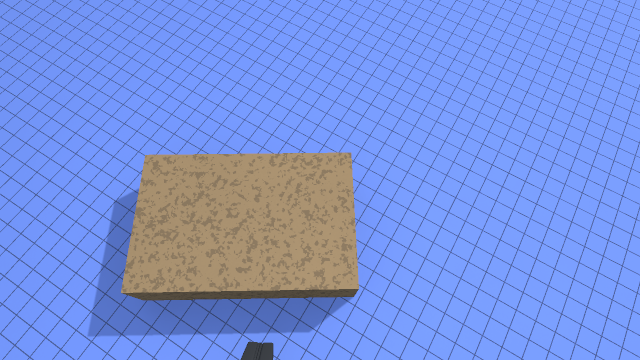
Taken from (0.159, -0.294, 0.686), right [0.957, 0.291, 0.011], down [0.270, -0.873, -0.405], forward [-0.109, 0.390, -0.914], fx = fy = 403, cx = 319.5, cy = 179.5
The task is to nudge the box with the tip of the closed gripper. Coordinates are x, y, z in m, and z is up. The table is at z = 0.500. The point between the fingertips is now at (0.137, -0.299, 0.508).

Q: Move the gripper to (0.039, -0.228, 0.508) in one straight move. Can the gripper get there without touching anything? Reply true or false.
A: false

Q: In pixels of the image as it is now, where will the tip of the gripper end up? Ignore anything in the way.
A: (124, 144)

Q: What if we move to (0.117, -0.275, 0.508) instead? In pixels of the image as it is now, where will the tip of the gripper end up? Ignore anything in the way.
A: (236, 281)

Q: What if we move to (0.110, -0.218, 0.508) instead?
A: (266, 163)

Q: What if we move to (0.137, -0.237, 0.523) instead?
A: (306, 204)
